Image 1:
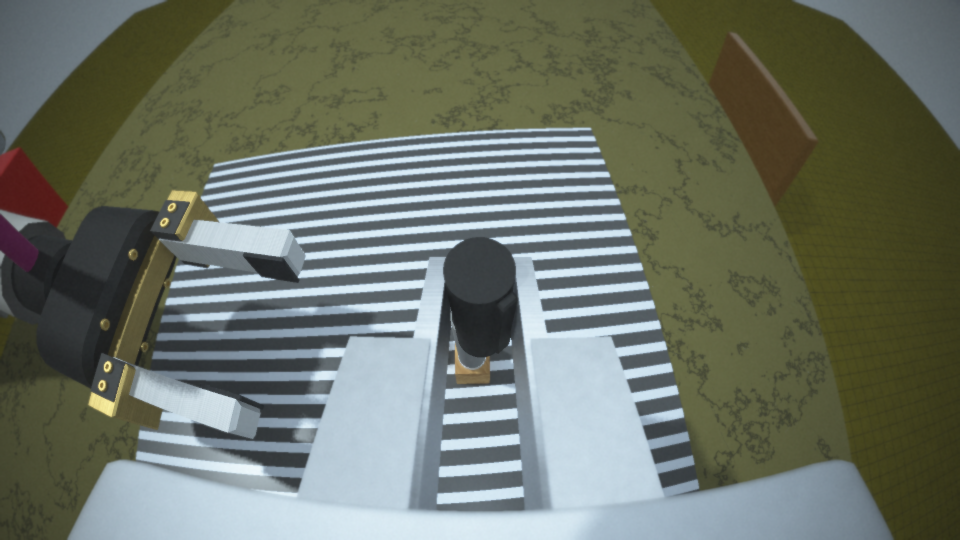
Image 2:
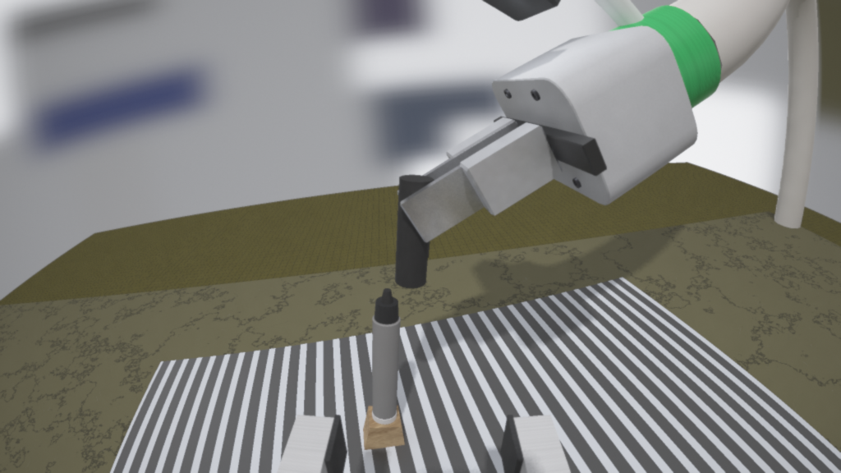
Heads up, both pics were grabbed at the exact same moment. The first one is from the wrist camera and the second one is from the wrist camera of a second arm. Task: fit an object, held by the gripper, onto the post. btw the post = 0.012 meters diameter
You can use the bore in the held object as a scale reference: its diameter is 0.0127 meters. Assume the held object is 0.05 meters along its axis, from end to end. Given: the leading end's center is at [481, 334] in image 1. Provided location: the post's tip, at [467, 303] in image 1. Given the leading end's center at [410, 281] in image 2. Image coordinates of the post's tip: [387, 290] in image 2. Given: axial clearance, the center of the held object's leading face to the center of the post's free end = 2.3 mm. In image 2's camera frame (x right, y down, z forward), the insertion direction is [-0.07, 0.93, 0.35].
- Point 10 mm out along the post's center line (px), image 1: [466, 292]
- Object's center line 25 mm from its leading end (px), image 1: [480, 308]
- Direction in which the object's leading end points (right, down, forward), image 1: [0.01, 0.41, 0.91]
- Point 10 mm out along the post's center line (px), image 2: [388, 270]
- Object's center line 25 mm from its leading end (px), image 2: [413, 232]
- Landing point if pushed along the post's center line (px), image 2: [410, 285]
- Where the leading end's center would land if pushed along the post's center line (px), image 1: [481, 336]
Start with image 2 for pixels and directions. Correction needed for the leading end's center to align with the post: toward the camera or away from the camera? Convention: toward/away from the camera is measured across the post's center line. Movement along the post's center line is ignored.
Toward
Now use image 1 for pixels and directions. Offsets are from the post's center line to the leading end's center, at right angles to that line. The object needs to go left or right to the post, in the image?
Left
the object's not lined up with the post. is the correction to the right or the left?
to the left
